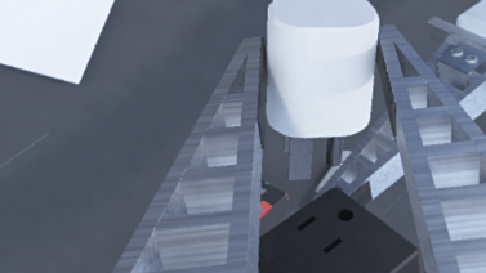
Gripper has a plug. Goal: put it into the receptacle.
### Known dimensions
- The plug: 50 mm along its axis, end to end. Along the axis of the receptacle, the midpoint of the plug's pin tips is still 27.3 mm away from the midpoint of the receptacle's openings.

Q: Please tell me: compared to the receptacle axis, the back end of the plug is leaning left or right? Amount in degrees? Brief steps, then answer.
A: Tip at (314, 164)
50 mm back along its center line: (323, 10)
If it were straight, that would be at (296, 16)
The difference has a component of 27.5 px right
At about 3.79 px/mm, that's 27.5 / 3.79 = 7.3 mm
Its back end leans asin(7.3 / 50) = 8° that way, so its tip points left
Answer: right, 8°
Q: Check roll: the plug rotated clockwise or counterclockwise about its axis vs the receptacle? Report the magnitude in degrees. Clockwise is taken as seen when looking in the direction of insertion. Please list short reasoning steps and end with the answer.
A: Across its tip, its midline runs from (286, 165) to (341, 162)
Matched to the receptacle, that would run from (292, 174) to (334, 153)
So it's rolled about 32° clockwise
Answer: clockwise, 32°
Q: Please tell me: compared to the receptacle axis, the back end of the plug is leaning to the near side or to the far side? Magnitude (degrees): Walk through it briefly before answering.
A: If it were straight, the plug would be seen about 49° from end-on
It's seen about 52° from end-on
Its back end leans 52 - 49 = 3° to the far side, so its tip points to the near side
Answer: far side, 3°
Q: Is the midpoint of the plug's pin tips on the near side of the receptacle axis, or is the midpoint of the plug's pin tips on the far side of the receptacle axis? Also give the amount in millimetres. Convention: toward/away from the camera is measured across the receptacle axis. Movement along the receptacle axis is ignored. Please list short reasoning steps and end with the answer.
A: Tip at (314, 164), receptacle at (331, 225)
Gap along the axis ≈ 27.3 mm
Pushed straight in, it lands at (322, 231)
Its miss has a component of 4.4 px to the near side
Scale that way ≈ 2.42 px/mm
Offset = 4.4 / 2.42 = 1.8 mm
Answer: near side, 1.8 mm
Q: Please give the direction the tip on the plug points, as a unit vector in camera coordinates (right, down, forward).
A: [-0.06, 0.92, 0.39]
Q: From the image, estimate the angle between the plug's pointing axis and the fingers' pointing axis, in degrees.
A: 94°
